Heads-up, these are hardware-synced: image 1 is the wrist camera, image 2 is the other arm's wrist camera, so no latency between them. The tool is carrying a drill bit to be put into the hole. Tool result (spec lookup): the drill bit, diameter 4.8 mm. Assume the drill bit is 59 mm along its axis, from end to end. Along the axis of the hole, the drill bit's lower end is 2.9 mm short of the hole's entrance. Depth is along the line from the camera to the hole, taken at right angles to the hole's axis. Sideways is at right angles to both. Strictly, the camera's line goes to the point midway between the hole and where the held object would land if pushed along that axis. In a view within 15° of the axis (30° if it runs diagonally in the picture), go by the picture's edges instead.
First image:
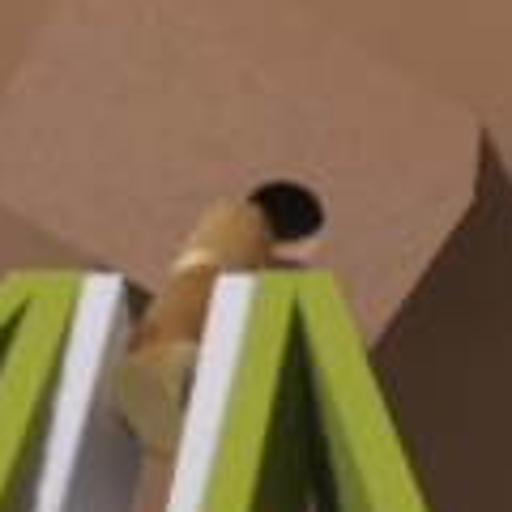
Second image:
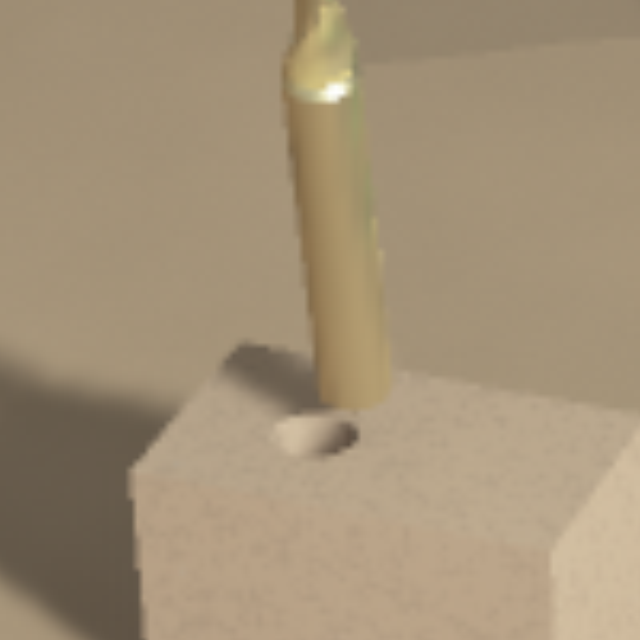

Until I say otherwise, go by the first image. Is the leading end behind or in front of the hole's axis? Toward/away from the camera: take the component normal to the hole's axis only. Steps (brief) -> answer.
The first image: leading end at (236, 236), hole at (284, 220)
The second image: leading end at (355, 390), hole at (315, 434)
Let g be the gap along the axis, d the offset away from the first image's camera, and s the offset to the right in the first image
s ≈ -2.6 mm
In the first image it looks 1.8 mm out along the axis: 0.35 g + 0.94 d + 0.02 s = 1.8
In the second image it looks 2.7 mm out along the axis: 0.86 g + 0.5 d + 0.11 s = 2.7
Solving: g = 3.0 mm, d = 0.9 mm
Final answer: Behind
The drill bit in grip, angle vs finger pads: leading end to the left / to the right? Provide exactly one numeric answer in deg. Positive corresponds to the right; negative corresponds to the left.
-4
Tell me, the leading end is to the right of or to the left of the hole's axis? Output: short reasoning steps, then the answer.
Leading end at (236, 236), hole at (284, 220)
Gap along the axis ≈ 2.9 mm
Pushed straight in, it lands at (241, 220)
Its miss has a component of 40.1 px to the left
Scale that way ≈ 15.57 px/mm
Offset = 40.1 / 15.57 = 2.6 mm
Final answer: Left
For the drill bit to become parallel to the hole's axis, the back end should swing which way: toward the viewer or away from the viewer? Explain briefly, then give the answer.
If it were straight, the drill bit would be seen about 21° from end-on
It's seen about 8° from end-on
Its back end leans 21 - 8 = 13° toward the viewer, so its leading end points away from the viewer
Final answer: Away
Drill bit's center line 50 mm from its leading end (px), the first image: (170, 373)
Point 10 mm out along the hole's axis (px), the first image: (266, 276)
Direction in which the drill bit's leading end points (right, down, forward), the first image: [-0.07, -0.15, 0.99]
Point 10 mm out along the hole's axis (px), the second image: (307, 296)
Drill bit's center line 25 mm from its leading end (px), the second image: (322, 87)
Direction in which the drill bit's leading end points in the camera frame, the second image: [0.05, 0.60, 0.80]
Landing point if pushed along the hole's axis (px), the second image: (357, 428)
